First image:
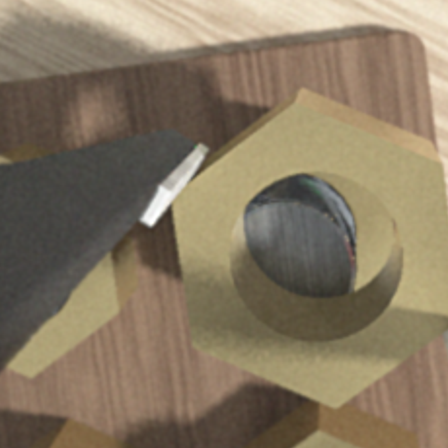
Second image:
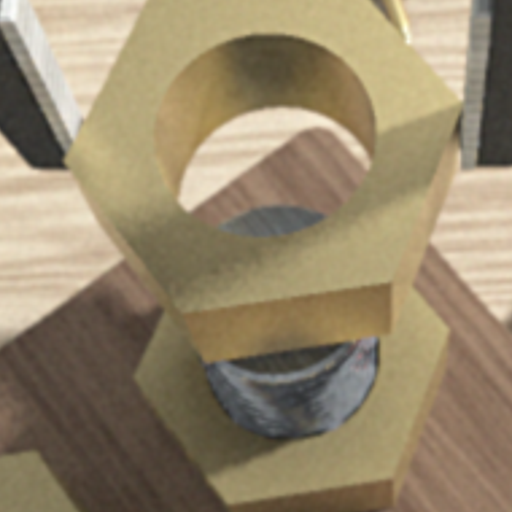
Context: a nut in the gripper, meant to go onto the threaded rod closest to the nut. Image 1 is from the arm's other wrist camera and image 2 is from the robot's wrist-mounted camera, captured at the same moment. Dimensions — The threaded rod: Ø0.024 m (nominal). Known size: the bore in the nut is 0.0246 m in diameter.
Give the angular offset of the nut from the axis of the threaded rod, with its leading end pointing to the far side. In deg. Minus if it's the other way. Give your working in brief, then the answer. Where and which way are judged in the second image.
If it were straight, the nut would be seen about 23° from end-on
It's seen about 22° from end-on
Its rear end leans 23 - 22 = 1° to the near side, so its leading end points to the far side
So: +1
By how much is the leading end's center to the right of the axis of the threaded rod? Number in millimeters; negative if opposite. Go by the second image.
+2.7
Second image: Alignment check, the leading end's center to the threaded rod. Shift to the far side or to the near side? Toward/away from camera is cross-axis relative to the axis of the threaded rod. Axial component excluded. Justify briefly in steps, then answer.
The second image: leading end at [279, 198], threaded rod at [276, 288]
The first image: leading end at [319, 223], threaded rod at [285, 272]
Let g be the gap along the axis, d the offset away from the second image's camera, and s the offset to the right in the second image
s ≈ 2.7 mm
In the second image it looks 10.6 mm out along the axis: 0.34 g + 0.94 d - 0.02 s = 10.6
In the first image it looks -8.5 mm out along the axis: 0.25 g - 0.96 d + 0.12 s = -8.5
Solving: g = 3.4 mm, d = 10.1 mm
So: Near side
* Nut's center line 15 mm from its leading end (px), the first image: [316, 247]
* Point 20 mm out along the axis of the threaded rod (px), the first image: [278, 306]
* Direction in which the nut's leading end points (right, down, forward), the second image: [0.01, 0.40, 0.92]
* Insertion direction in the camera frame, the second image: [0.01, 0.43, 0.90]
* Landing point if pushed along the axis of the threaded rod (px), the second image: [281, 209]
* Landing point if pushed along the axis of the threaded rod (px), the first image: [319, 219]
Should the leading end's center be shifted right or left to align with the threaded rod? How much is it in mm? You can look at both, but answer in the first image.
5.6 mm left
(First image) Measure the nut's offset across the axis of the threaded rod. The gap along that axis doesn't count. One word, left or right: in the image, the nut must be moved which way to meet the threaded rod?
left
